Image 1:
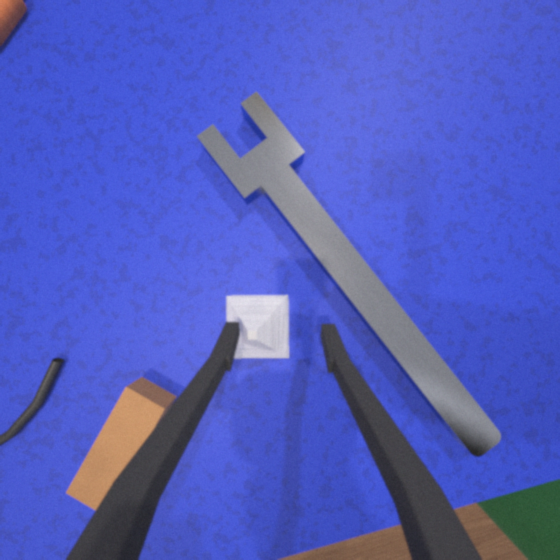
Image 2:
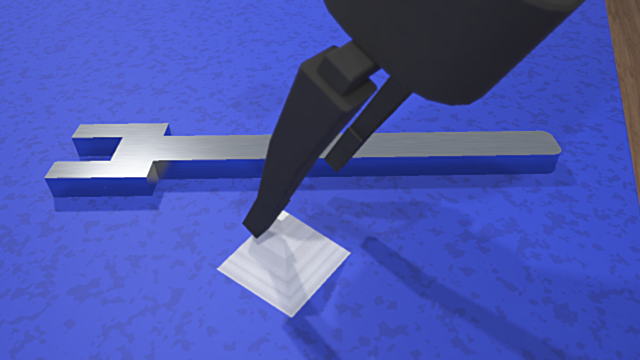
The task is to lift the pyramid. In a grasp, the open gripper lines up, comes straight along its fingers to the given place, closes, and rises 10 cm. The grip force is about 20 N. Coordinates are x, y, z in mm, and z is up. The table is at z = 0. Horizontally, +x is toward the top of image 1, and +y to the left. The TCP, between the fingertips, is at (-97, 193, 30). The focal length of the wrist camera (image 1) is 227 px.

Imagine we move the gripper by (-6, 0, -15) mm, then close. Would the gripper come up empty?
Yes

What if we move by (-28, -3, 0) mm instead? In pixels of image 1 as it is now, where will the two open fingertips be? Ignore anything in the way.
(245, 375) and (326, 376)

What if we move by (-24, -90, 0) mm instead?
(392, 368) and (474, 369)

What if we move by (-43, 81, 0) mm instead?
(101, 401) and (182, 403)

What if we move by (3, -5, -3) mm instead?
(248, 322) and (327, 323)

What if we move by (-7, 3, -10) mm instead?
(237, 335) and (313, 337)

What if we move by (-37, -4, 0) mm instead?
(246, 391) and (328, 393)
